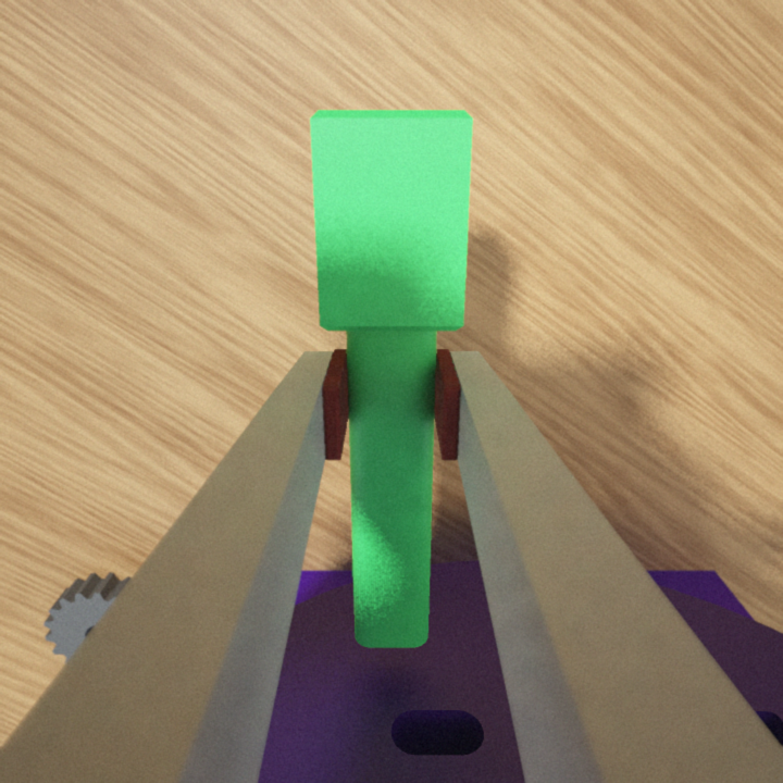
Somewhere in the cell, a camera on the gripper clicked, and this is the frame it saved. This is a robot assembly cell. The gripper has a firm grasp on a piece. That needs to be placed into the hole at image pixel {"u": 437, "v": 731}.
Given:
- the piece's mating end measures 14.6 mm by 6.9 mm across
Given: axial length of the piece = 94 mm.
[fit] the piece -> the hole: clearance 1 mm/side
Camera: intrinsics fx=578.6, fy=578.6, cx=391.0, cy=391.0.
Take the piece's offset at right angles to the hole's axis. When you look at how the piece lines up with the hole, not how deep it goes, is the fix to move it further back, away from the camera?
No

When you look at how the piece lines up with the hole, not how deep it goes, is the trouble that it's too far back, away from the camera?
Yes

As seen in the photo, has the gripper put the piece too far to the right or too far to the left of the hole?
It has put it too far to the left.
